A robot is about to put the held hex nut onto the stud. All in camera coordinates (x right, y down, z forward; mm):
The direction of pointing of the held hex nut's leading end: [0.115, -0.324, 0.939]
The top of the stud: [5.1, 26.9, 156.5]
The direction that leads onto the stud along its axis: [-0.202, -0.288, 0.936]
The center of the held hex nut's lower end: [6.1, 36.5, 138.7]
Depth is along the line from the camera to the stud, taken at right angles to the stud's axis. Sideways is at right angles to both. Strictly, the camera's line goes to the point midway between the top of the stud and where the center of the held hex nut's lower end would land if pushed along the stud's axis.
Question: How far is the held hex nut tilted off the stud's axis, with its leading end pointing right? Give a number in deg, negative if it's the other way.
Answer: 17
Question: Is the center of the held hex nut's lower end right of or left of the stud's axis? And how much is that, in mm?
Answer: 4.3 mm left
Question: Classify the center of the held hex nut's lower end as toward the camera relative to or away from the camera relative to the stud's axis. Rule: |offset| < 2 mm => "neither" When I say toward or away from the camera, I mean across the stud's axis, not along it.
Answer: Away
